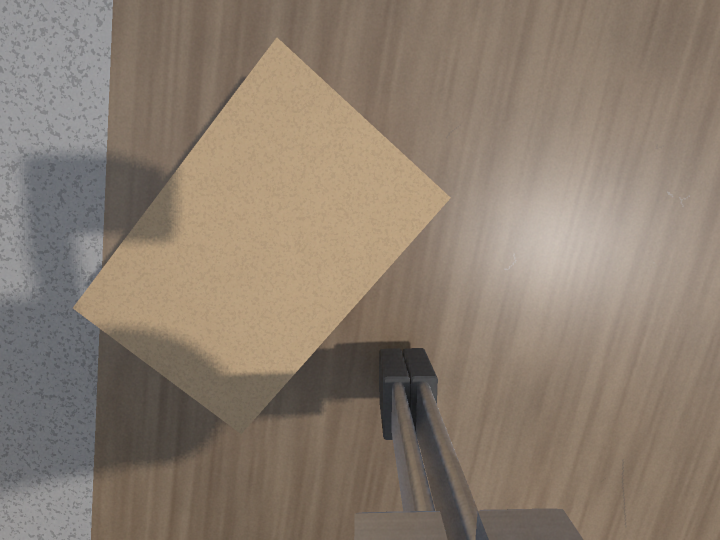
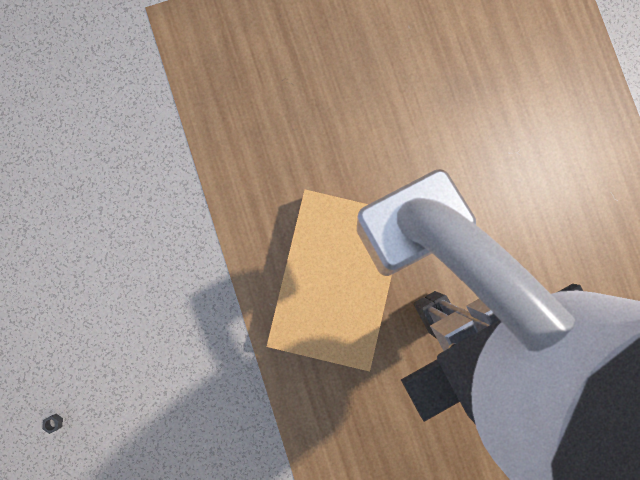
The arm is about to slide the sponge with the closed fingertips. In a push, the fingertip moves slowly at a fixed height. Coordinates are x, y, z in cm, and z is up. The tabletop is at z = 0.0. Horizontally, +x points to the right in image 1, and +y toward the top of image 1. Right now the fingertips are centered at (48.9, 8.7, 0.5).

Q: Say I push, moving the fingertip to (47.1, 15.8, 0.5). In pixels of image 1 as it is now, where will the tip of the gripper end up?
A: (353, 182)

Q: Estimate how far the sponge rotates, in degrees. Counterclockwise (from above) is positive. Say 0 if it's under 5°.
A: 33

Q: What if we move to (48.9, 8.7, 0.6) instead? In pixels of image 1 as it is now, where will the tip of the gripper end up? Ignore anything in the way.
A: (401, 376)

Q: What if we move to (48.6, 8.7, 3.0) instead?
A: (405, 415)

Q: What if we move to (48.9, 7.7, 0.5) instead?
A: (401, 398)
